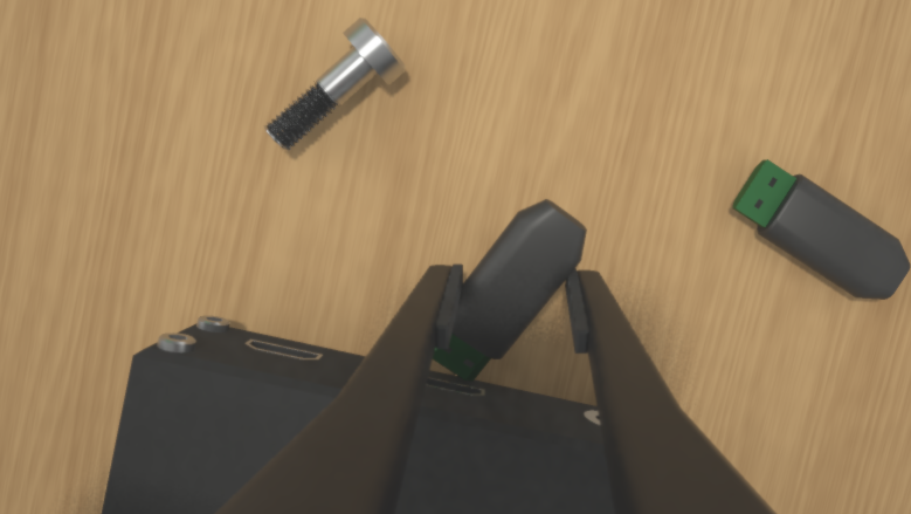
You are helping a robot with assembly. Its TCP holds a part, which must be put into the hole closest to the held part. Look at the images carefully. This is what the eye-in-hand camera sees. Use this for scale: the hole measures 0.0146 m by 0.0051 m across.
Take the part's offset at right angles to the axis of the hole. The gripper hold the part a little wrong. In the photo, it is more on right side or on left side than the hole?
Left side
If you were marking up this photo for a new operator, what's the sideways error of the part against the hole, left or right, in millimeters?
Left, 1.3 mm
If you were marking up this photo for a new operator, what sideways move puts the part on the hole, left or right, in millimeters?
Right, 1.3 mm
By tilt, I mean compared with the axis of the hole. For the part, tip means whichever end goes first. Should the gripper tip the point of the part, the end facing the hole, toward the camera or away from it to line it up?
Toward the camera
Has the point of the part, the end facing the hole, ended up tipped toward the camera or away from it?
Away from it
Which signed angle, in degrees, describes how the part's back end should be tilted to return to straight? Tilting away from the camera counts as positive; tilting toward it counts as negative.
+13°
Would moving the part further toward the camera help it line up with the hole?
Yes
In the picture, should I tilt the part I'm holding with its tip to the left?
No
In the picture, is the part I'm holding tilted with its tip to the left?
Yes
